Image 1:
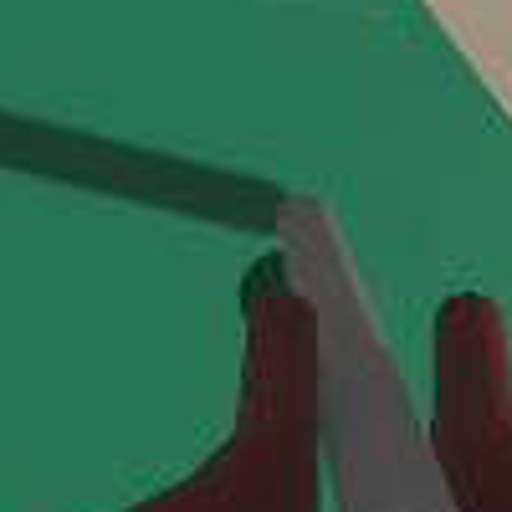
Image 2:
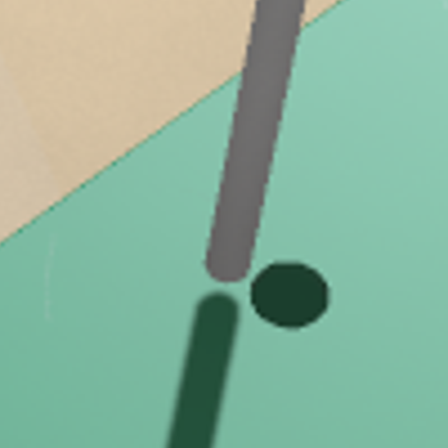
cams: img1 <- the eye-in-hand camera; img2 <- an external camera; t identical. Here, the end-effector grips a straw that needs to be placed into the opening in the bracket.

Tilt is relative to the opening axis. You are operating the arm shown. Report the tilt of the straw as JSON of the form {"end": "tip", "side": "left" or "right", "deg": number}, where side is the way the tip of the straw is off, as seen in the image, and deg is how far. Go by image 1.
{"end": "tip", "side": "left", "deg": 3}
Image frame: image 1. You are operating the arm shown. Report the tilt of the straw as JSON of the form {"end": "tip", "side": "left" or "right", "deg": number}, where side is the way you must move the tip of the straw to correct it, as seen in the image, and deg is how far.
{"end": "tip", "side": "right", "deg": 3}
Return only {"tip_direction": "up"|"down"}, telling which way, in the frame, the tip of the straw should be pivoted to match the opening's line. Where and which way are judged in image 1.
{"tip_direction": "down"}
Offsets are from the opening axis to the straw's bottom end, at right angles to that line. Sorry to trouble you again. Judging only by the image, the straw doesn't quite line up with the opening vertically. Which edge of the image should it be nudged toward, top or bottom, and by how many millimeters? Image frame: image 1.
Bottom, 6 mm
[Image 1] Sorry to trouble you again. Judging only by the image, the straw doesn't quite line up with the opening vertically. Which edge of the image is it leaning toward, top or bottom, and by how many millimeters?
Top, 6 mm
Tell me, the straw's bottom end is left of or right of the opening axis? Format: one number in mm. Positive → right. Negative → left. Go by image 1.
2
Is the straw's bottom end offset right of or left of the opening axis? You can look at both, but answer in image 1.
right
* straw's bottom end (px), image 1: [304, 222]
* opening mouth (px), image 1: [286, 298]
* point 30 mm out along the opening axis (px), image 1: [273, 337]
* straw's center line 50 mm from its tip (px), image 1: [333, 313]
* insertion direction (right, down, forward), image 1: [0.00, -0.11, 0.99]
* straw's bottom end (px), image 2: [227, 264]
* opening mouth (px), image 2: [289, 294]
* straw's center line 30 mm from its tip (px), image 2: [265, 78]
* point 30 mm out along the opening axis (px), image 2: [317, 125]
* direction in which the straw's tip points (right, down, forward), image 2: [0.02, 0.53, 0.85]
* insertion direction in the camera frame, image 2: [0.06, 0.48, 0.88]
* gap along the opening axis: 4 mm
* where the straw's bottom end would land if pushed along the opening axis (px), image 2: [224, 284]
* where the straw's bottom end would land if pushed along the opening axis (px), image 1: [305, 220]
